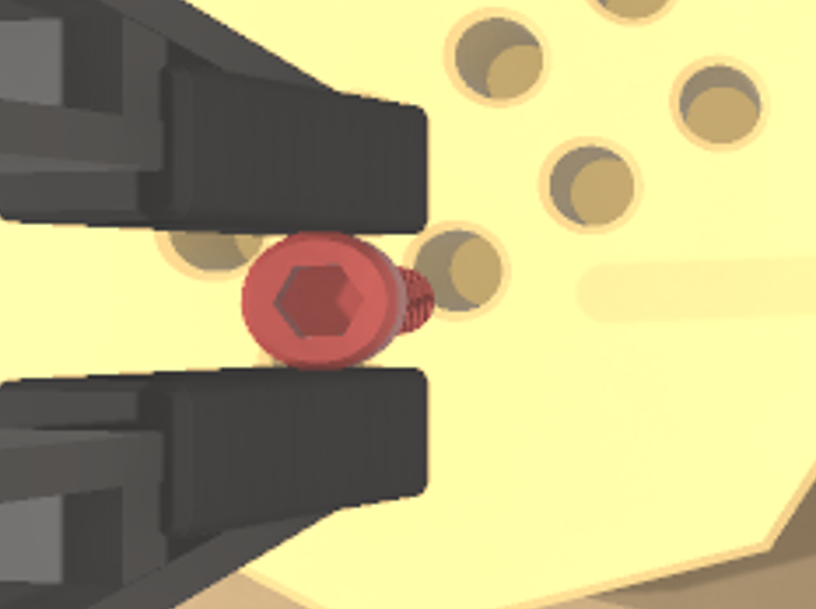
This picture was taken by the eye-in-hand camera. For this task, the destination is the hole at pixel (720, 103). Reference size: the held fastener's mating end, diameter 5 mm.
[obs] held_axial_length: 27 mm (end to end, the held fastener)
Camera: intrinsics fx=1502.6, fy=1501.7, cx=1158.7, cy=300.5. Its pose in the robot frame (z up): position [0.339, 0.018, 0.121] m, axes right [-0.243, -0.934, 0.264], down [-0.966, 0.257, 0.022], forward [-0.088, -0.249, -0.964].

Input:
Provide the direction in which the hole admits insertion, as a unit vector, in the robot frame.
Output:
[0.00, 0.00, -1.00]

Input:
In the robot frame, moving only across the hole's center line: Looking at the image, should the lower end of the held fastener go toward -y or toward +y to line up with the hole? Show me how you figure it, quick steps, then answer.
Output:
Move to the right ≈ 22.1 mm, along [-0.25, -0.97, 0.00]
Move toward the bottom of the picture ≈ -15.8 mm, along [-0.97, 0.25, 0.00]
y: 22.1 × -0.97 + -15.8 × 0.25 = -25.4 mm
=> -y

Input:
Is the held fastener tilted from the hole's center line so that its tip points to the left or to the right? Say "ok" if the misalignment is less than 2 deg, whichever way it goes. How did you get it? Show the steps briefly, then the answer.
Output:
Tip at [398, 301]
20 mm back along its center line: [342, 301]
If it were straight, that would be at [321, 308]
The difference has a component of 20.7 px to the right
At about 18.83 px/mm, that's 20.7 / 18.83 = 1.1 mm
Its top leans asin(1.1 / 20) = 3° that way, so its tip points to the left
=> left

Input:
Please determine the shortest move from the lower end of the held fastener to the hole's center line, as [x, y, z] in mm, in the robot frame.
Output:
[9.7, -25.4, 0.0]

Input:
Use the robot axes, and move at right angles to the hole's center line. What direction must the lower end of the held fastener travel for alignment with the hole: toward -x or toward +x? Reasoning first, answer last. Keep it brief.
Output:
Move to the right ≈ 22.1 mm, along [-0.25, -0.97, 0.00]
Move toward the bottom of the picture ≈ -15.8 mm, along [-0.97, 0.25, 0.00]
x: 22.1 × -0.25 + -15.8 × -0.97 = 9.8 mm
=> +x

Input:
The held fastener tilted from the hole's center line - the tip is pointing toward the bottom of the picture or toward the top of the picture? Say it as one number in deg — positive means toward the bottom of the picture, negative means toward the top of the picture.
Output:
1

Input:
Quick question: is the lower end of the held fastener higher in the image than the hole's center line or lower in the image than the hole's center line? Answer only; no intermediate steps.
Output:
lower

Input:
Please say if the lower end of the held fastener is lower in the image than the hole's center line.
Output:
yes
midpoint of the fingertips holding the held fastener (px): [348, 301]
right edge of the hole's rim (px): [761, 104]
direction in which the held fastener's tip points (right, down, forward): [-0.32, 0.00, 0.95]
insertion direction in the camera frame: [-0.26, -0.02, 0.96]
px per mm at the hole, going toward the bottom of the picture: 12.3
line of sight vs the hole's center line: 6 deg
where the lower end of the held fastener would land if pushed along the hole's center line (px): [427, 298]
